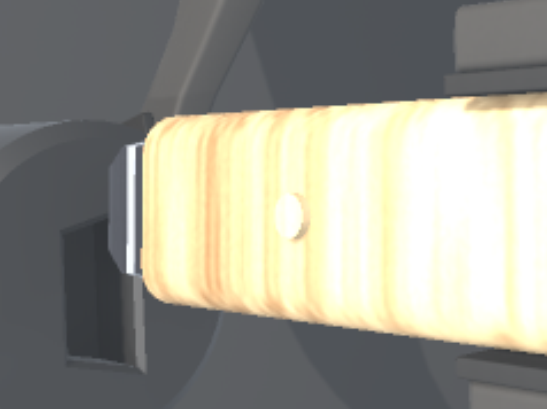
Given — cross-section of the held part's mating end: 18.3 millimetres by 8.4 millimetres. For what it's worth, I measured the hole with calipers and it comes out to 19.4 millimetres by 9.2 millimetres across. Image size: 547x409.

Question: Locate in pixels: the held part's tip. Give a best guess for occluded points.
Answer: [129, 208]
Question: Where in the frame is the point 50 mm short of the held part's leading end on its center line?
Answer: [418, 218]
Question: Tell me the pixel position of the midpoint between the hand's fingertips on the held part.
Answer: [495, 220]
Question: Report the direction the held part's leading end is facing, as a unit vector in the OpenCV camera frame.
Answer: [-0.67, 0.03, 0.74]
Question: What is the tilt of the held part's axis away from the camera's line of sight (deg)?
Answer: 30°
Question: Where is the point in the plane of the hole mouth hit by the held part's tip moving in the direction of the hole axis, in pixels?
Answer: [106, 207]
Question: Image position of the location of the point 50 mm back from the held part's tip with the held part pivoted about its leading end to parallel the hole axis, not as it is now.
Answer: [418, 218]
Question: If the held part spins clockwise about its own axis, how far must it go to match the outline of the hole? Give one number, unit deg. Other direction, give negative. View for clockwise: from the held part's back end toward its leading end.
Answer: -3
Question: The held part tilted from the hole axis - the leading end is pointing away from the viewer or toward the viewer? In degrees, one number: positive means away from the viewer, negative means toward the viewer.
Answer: 0
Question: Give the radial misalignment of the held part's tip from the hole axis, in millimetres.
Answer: 10.4 mm
